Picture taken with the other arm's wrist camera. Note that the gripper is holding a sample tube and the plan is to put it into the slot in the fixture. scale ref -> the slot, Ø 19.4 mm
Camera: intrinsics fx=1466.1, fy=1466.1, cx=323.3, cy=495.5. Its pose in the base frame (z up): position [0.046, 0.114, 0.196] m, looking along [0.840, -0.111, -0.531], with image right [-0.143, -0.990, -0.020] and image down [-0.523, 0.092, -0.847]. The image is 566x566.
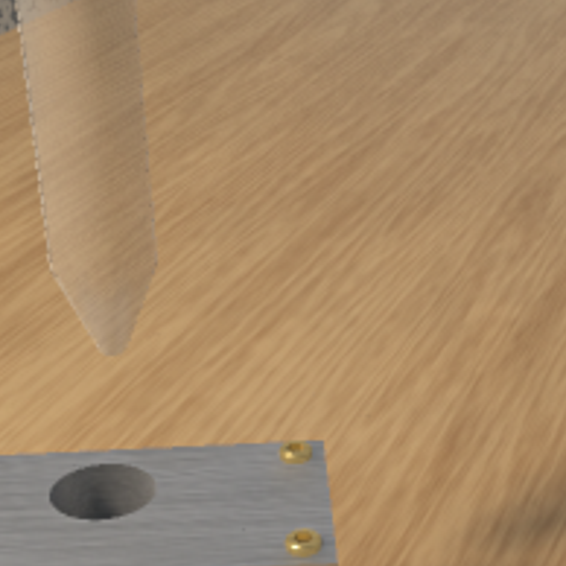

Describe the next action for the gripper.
Move the sample tube 4.6 mm left and 10.6 mm toward the camera. Then slide it straight in.
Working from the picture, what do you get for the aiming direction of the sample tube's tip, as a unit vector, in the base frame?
[0.00, 0.00, -1.00]
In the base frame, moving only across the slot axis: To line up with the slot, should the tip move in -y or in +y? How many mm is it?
4.2 mm +y
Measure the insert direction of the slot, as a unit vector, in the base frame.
[0.00, 0.00, -1.00]
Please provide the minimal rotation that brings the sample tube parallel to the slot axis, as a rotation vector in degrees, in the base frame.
[0, 0, 0]
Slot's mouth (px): (103, 491)
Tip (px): (113, 350)
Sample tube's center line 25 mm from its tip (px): (99, 218)
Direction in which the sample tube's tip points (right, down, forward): [0.02, 0.85, 0.53]
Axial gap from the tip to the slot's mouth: 22.7 mm
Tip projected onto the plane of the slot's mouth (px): (124, 459)
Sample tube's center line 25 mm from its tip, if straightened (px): (99, 218)
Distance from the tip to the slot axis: 11.5 mm
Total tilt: 0°
